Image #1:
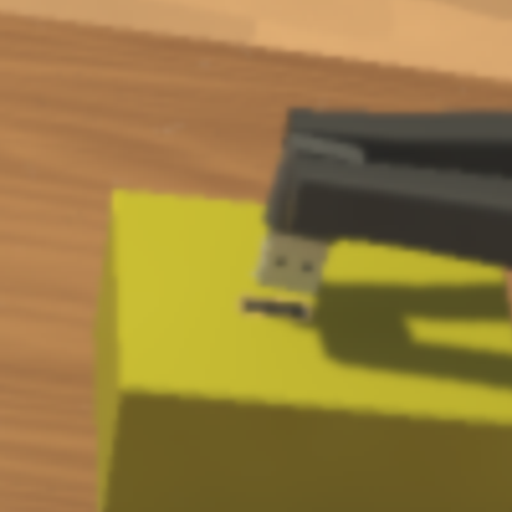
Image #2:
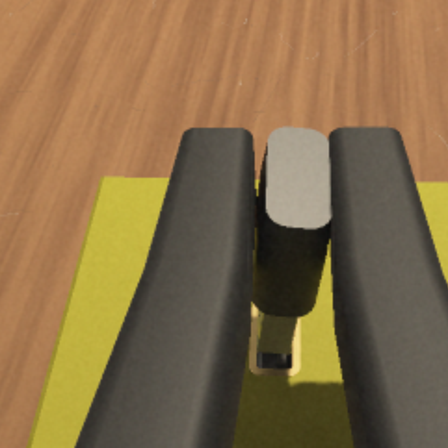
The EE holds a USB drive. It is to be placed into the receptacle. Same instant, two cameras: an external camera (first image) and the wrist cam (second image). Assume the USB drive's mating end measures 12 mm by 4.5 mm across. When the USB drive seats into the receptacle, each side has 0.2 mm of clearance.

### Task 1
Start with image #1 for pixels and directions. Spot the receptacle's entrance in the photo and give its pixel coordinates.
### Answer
(274, 307)
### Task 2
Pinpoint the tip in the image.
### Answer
(284, 285)
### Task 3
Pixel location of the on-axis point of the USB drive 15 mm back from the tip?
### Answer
(305, 216)
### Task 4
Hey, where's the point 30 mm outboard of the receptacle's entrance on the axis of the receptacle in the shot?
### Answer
(298, 175)
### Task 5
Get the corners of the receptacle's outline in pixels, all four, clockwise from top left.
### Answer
(242, 297), (305, 303), (307, 317), (243, 311)
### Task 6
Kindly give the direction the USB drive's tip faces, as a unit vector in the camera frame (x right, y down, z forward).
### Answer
[-0.26, 0.84, 0.48]
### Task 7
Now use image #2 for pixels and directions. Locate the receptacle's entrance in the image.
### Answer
(275, 330)
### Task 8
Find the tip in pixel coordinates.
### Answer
(274, 312)
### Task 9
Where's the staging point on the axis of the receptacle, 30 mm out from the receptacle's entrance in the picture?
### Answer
(269, 173)
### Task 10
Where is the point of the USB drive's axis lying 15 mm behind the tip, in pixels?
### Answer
(285, 249)
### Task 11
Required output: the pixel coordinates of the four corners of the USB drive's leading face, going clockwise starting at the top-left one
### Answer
(258, 272), (290, 275), (290, 355), (256, 352)
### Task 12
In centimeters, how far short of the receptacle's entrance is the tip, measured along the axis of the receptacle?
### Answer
0.53 cm
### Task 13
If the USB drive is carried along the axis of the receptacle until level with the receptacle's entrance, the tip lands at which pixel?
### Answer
(275, 336)
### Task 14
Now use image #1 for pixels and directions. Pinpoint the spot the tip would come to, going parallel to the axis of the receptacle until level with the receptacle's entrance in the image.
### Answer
(280, 308)
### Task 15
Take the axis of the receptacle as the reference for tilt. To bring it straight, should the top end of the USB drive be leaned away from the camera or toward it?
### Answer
Lean it 8 degrees toward the camera.
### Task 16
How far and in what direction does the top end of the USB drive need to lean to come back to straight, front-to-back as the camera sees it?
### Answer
8° toward the camera
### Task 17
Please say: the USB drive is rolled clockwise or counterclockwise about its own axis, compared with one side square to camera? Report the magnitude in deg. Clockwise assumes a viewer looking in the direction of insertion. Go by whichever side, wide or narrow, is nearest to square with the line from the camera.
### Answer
Hard to tell from this view: somewhere between 6° clockwise and 30° counterclockwise. A closer look or another angle would help.
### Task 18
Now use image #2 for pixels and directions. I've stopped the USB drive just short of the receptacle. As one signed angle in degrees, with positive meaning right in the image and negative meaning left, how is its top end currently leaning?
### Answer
7°
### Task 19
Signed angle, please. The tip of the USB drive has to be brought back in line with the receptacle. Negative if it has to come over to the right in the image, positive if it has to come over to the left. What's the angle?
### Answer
-7°
